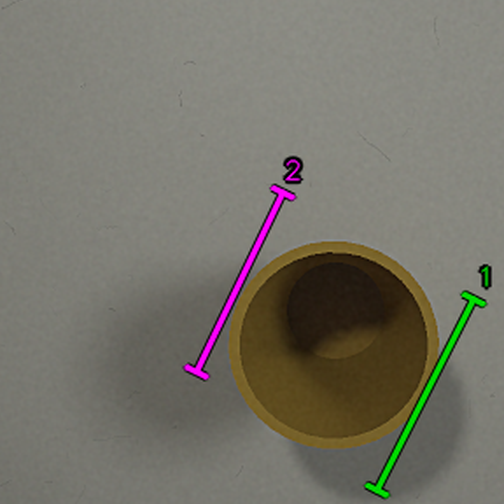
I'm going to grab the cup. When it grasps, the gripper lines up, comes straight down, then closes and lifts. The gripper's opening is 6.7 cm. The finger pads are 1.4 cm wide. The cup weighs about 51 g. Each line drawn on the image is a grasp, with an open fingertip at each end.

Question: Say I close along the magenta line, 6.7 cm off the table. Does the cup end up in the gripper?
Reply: No
